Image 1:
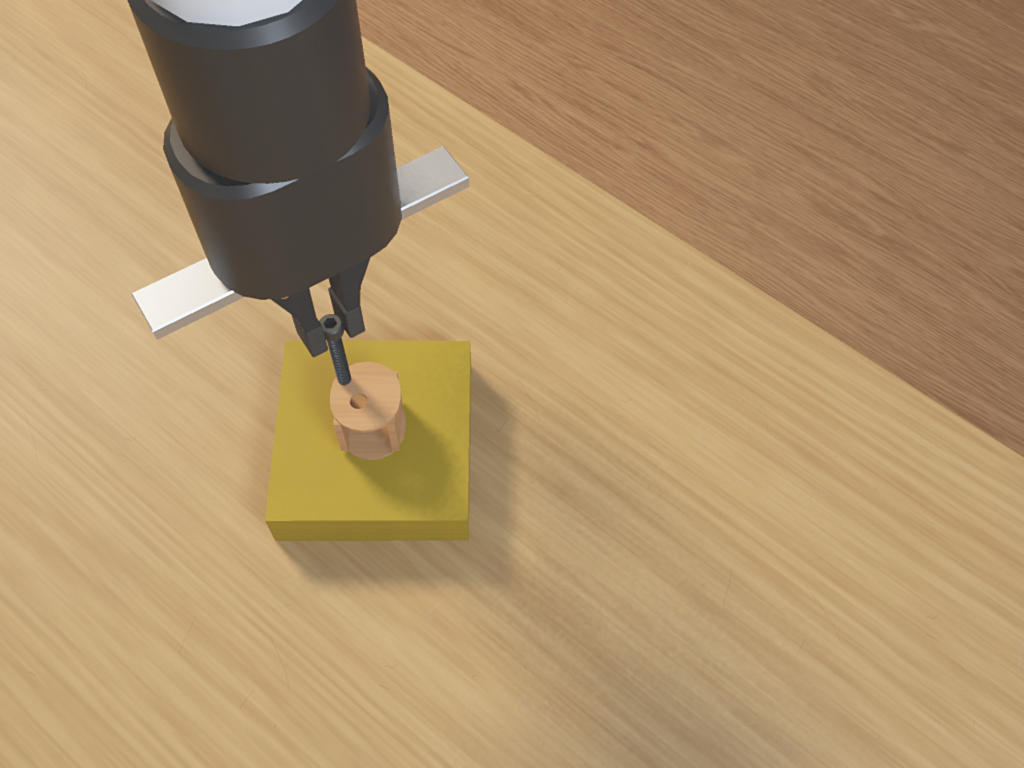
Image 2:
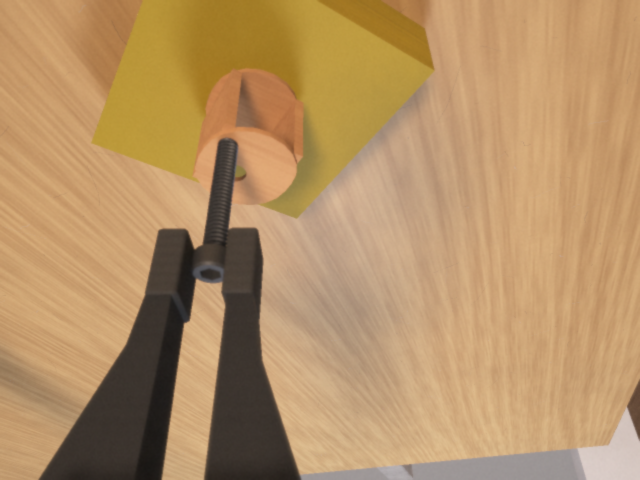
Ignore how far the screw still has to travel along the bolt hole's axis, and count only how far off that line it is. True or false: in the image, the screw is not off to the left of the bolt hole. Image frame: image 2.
False
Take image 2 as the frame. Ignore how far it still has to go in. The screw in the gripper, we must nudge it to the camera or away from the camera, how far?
Away from the camera, 11.5 mm.
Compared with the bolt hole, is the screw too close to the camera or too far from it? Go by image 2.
Too close
